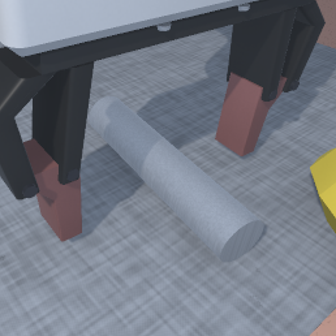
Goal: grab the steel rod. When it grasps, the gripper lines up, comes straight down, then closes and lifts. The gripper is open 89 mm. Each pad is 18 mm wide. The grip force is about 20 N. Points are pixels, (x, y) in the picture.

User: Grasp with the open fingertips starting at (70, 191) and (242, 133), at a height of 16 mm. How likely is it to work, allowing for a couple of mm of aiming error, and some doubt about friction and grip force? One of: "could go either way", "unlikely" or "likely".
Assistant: could go either way
